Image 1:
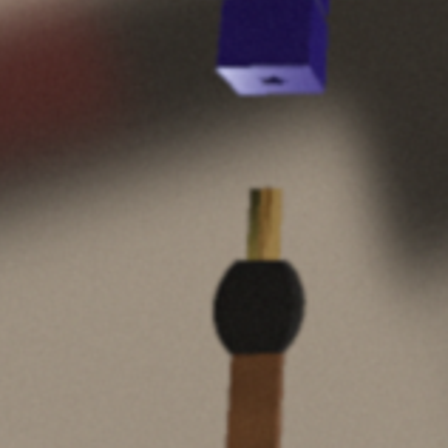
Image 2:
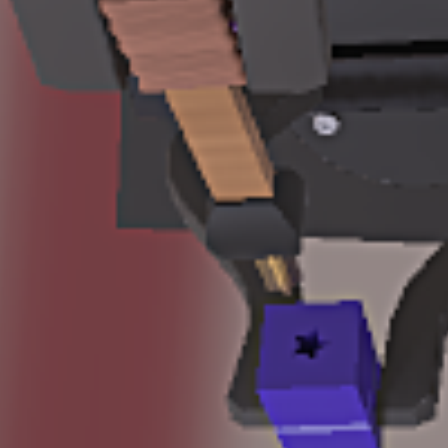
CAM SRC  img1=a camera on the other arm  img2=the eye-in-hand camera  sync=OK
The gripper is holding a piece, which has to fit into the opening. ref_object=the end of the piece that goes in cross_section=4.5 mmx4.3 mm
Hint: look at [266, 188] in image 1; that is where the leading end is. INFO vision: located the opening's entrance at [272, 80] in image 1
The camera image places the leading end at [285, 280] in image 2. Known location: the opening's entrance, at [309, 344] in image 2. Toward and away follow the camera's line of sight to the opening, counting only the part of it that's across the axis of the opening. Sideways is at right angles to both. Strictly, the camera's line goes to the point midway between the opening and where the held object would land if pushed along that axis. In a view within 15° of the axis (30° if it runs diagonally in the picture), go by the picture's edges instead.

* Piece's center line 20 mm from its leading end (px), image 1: [258, 342]
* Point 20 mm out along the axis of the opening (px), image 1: [264, 221]
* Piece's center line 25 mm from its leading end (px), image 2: [237, 168]
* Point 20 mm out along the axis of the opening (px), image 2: [277, 260]
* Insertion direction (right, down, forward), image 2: [0.11, 0.61, 0.78]
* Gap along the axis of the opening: 0.0156 m
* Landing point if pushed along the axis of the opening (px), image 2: [309, 344]
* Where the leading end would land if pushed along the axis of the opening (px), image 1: [272, 80]
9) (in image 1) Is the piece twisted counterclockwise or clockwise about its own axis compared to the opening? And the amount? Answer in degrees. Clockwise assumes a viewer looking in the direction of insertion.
Can't tell exactly from this view: somewhere between 18° clockwise and 16° counterclockwise. A closer look or another angle would help.
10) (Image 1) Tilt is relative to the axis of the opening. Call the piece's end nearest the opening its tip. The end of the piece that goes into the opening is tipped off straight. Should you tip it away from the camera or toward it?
away
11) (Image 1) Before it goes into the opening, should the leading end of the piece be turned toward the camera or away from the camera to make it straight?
away
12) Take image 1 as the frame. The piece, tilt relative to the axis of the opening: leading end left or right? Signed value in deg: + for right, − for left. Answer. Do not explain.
-1
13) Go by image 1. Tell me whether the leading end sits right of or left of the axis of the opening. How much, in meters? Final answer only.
0.0000 m
